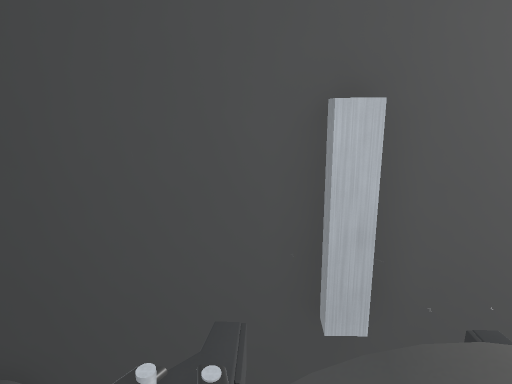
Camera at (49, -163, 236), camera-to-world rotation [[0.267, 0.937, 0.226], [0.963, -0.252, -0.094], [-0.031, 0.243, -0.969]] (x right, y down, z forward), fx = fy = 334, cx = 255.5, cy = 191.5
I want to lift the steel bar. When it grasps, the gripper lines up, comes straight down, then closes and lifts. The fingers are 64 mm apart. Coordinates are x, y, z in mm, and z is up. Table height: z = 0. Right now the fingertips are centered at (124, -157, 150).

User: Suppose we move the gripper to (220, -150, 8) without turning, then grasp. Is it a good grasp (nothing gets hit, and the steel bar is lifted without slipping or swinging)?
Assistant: No.

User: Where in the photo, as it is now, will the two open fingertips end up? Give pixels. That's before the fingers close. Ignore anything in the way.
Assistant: (299, 321) and (382, 324)

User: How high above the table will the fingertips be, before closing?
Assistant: 8 mm

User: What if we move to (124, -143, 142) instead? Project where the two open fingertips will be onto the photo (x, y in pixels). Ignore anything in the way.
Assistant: (288, 320) and (490, 327)

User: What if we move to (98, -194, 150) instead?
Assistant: (103, 300) and (320, 306)
